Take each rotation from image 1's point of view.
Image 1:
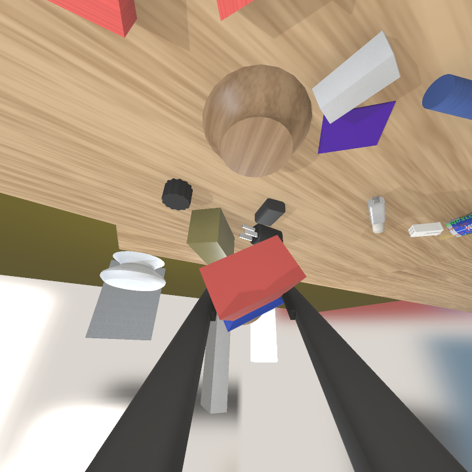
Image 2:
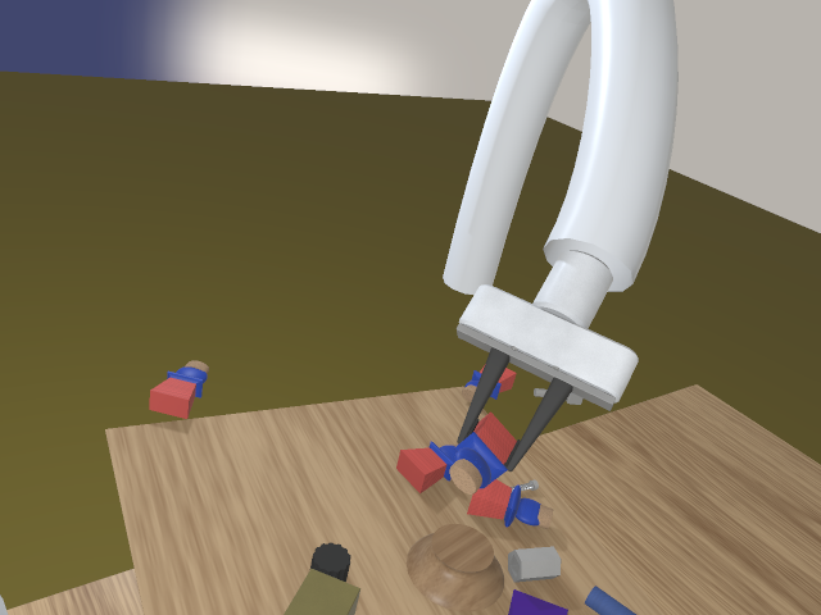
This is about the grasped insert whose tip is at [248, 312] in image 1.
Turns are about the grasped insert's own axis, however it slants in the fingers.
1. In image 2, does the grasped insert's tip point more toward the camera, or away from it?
toward
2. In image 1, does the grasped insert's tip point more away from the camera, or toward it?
away
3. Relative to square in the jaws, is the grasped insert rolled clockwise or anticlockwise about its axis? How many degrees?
anticlockwise, 25 deg
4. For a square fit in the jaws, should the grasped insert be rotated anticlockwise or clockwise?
clockwise
